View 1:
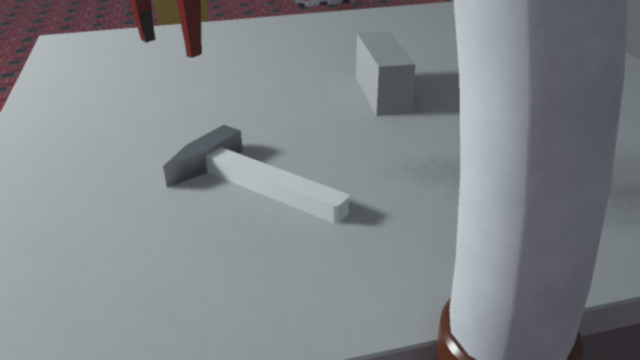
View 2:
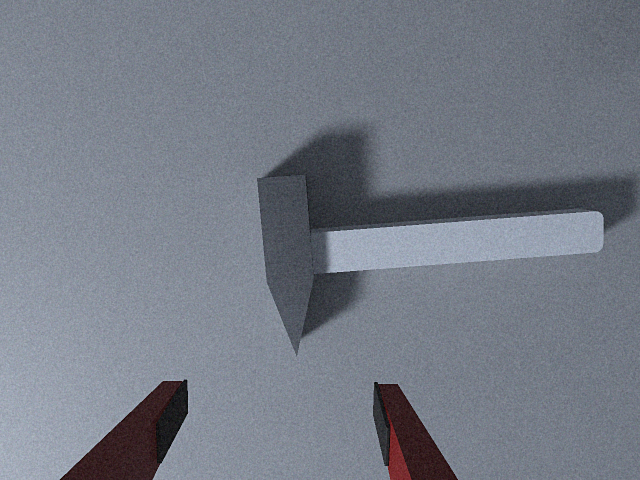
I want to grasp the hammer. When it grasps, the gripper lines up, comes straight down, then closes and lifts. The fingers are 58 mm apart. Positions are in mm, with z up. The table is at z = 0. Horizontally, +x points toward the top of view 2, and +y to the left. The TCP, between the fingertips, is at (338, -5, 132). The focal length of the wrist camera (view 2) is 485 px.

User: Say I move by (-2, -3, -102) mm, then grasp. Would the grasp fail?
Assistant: Yes.

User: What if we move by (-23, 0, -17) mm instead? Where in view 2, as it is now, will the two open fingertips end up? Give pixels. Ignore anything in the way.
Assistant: (203, 433) and (366, 435)

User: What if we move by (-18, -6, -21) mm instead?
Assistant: (220, 417) and (381, 419)
